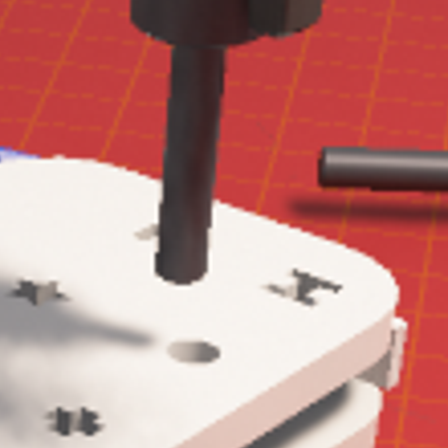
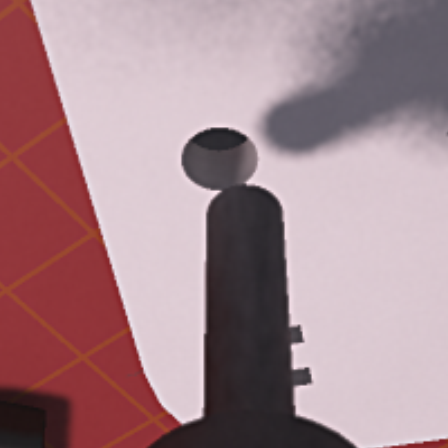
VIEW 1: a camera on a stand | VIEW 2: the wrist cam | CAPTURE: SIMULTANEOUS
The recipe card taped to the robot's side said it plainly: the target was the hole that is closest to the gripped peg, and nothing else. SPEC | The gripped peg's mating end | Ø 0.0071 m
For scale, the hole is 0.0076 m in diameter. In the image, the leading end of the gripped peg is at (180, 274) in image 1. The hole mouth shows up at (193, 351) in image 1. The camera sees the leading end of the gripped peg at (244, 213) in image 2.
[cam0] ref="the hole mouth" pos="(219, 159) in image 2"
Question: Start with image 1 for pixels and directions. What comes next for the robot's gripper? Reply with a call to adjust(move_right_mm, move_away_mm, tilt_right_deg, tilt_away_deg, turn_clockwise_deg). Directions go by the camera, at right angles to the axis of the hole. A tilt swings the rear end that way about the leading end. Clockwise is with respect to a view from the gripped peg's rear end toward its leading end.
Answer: adjust(2.9, -0.1, 1, 2, 0)

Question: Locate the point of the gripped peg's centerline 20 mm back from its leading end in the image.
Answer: (191, 138)

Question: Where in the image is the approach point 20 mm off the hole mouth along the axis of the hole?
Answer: (208, 218)

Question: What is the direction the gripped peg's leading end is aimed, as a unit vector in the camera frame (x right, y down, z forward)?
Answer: [0.01, 0.80, 0.60]

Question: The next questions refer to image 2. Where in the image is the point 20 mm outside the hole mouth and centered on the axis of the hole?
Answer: (222, 289)

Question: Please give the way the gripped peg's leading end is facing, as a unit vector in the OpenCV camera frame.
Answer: [0.01, -0.57, 0.82]

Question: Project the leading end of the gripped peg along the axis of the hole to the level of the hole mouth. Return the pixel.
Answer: (242, 143)

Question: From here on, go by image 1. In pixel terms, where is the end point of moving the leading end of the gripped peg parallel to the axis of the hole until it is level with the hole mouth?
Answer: (172, 349)
